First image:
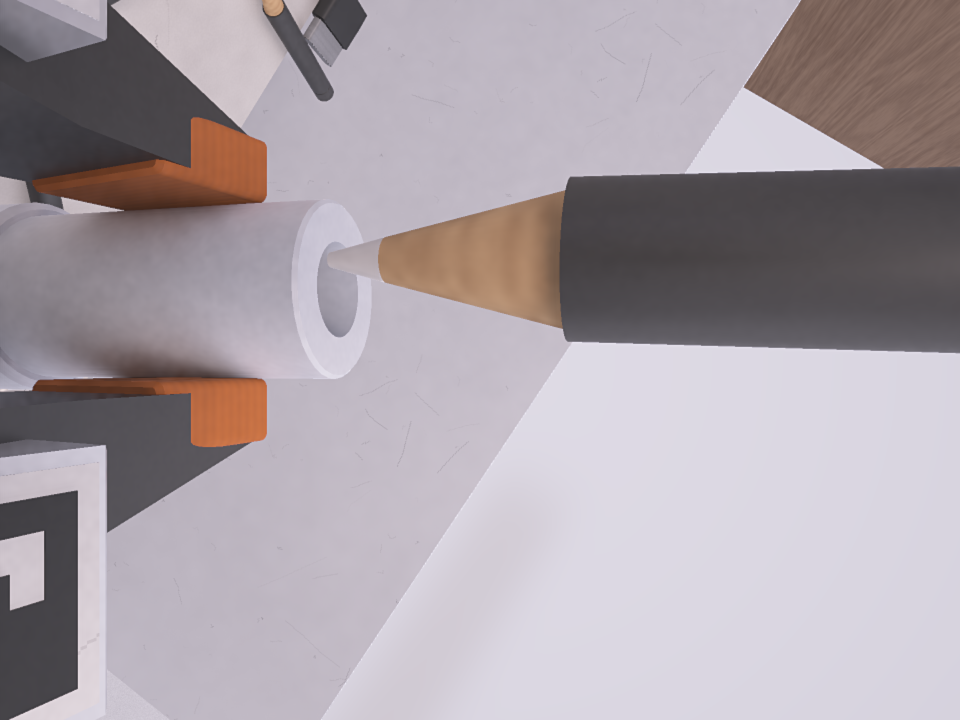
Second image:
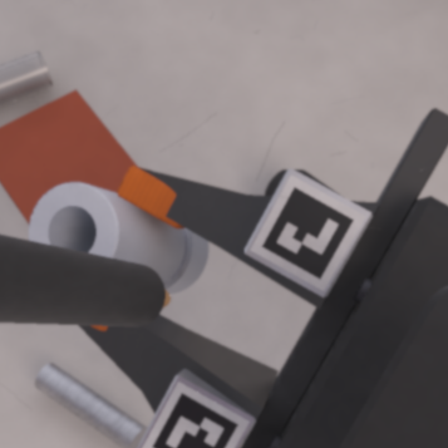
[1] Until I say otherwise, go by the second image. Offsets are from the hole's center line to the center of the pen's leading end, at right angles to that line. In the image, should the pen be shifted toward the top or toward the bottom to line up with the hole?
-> Toward the top
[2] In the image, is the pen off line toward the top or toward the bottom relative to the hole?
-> Toward the bottom
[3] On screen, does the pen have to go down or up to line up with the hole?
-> Up
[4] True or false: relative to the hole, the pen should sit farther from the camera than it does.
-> True
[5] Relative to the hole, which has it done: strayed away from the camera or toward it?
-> toward
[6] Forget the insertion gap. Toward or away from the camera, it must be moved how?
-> Away from the camera
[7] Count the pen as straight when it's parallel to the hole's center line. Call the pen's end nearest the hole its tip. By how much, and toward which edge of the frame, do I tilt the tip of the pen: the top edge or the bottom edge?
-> 2° toward the top edge
